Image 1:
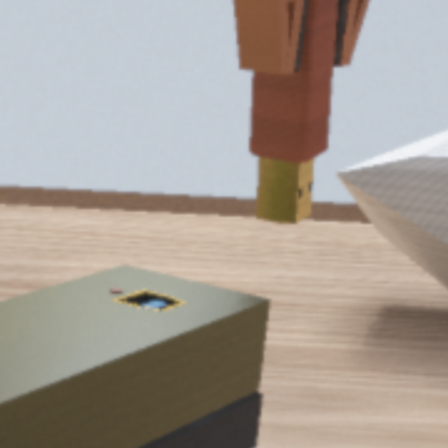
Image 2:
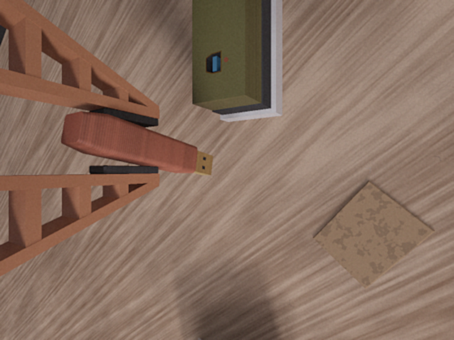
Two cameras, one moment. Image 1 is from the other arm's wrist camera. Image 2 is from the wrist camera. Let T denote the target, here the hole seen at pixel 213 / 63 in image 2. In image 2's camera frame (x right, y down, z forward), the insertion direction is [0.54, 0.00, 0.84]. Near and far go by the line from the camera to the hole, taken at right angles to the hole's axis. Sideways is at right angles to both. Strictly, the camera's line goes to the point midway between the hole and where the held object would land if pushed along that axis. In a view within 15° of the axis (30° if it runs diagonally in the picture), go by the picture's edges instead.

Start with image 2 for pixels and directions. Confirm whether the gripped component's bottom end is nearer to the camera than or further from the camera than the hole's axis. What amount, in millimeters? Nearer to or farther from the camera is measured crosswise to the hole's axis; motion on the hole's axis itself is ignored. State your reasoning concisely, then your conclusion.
Image 2: tip at (205, 165), hole at (213, 63)
Image 1: tip at (284, 216), hole at (151, 301)
Let g be the gap along the axis, d the offset away from image 2's camera, and s the offset downward in image 2
s ≈ 41.8 mm
In image 2 it looks -15.4 mm out along the axis: 0.66 g + 0.73 d - 0.19 s = -15.4
In image 1 it looks 17.4 mm out along the axis: 0.96 g - 0.21 d + 0.17 s = 17.4
Solving: g = 7.1 mm, d = -16.6 mm
=> Nearer, 16.6 mm
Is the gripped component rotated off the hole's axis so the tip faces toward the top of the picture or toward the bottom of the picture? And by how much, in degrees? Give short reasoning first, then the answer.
Tip at (205, 165)
50 mm back along its center line: (86, 132)
If it were straight, that would be at (84, 162)
The difference has a component of 28.1 px toward the top of the picture
At about 3.85 px/mm, that's 28.1 / 3.85 = 7.3 mm
Its back end leans asin(7.3 / 50) = 8° that way, so its tip points toward the bottom of the picture
=> Down, 8 degrees
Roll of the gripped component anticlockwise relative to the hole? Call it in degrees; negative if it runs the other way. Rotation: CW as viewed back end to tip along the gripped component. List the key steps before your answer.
Across its tip, its midline runs from (204, 175) to (206, 156)
Matched to the hole, that would run from (204, 175) to (206, 156)
So it's rolled about 0°
=> 0
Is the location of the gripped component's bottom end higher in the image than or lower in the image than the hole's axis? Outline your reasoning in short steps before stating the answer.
Tip at (205, 165), hole at (213, 63)
Gap along the axis ≈ 7.1 mm
Pushed straight in, it lands at (215, 165)
Its miss has a component of 97.7 px toward the bottom of the picture
Scale that way ≈ 2.33 px/mm
Offset = 97.7 / 2.33 = 41.9 mm
=> Lower
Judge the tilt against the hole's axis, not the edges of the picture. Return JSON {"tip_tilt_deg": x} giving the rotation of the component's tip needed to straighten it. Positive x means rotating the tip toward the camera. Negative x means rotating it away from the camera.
{"tip_tilt_deg": -4}
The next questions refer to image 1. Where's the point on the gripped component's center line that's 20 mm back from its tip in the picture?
(290, 108)
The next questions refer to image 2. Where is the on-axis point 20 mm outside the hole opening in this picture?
(182, 44)
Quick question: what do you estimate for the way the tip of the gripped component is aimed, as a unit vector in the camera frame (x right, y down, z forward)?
[0.54, 0.16, 0.83]
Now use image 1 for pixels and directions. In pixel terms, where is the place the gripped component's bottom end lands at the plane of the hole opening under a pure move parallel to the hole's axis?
(280, 254)
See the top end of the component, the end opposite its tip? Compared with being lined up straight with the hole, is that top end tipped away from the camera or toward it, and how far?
Toward the camera, 8 degrees.
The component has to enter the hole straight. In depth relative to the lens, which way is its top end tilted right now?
Toward the lens
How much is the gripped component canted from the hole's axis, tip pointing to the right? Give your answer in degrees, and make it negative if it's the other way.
4
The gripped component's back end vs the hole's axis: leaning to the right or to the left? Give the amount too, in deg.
Left, 4 degrees
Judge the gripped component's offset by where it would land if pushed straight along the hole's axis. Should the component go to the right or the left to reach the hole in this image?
The left
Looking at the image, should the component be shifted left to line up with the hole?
Yes
